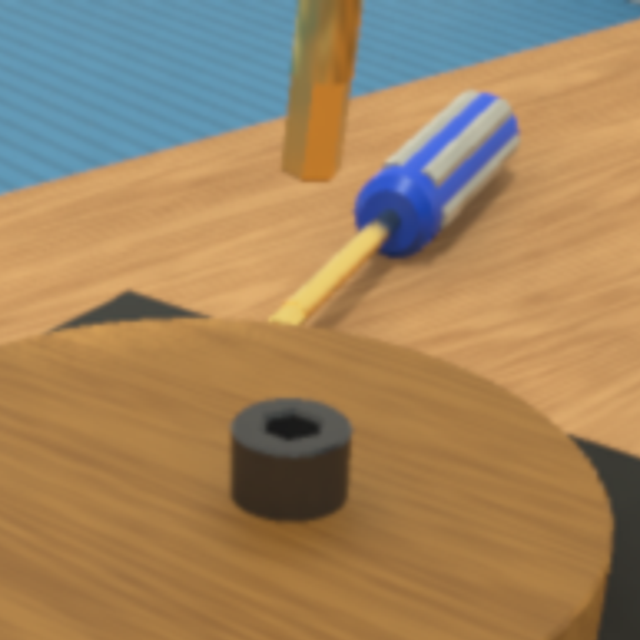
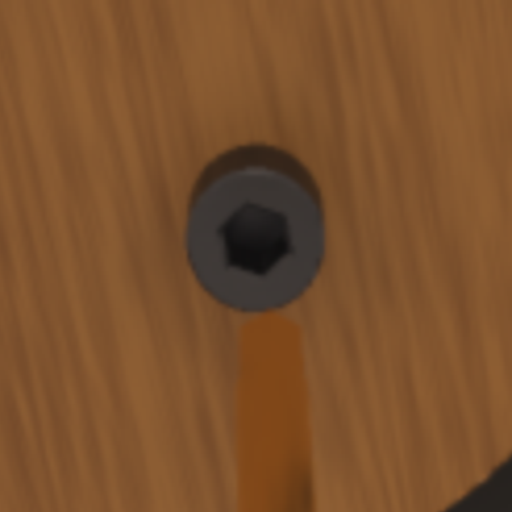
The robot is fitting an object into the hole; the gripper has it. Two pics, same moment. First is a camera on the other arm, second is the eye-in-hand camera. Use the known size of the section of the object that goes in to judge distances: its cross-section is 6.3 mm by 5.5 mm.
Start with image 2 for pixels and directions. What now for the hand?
Tilt the object's rear end 5° to the near side, pivoting on its leading end. Twist it 11° counterclockwise, as seen from its rear end. Move the object 1.5 mm left. Then push it straight in.
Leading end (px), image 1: (310, 171)
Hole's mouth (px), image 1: (291, 424)
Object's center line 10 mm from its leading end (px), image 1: (322, 72)
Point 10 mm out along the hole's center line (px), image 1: (294, 340)
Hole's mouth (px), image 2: (255, 243)
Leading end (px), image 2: (270, 342)
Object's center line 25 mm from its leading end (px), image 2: (275, 477)
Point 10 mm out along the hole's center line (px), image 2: (254, 277)
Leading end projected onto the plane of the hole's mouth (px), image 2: (270, 241)
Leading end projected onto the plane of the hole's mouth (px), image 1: (300, 419)
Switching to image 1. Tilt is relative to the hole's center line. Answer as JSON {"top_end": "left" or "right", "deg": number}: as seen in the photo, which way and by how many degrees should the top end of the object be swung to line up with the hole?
{"top_end": "left", "deg": 4}
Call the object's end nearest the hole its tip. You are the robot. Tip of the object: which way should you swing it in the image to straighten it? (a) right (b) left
a
